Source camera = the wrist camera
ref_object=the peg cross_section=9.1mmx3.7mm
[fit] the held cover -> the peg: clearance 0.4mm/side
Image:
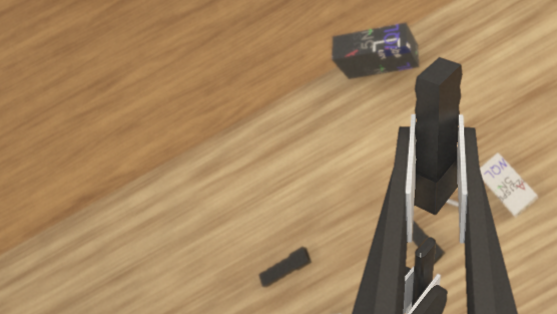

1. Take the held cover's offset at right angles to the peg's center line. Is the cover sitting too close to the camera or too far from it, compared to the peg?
Too close

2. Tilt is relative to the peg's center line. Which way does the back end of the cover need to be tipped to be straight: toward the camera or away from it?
The back end needs to be tipped away from the camera.

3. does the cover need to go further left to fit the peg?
yes

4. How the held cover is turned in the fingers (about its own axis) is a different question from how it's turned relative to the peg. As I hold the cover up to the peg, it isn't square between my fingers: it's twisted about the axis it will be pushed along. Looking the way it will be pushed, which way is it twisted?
Clockwise

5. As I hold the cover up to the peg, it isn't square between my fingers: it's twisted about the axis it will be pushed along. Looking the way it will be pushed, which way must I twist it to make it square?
Counterclockwise

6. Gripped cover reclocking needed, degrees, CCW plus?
+30°

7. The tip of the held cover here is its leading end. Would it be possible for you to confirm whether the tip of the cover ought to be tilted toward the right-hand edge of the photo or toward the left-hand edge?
It ought to be tilted toward the left-hand edge.

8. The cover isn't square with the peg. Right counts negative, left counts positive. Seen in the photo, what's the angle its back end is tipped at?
2°

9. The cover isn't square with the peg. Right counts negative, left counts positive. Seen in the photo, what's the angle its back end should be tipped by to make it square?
-2°
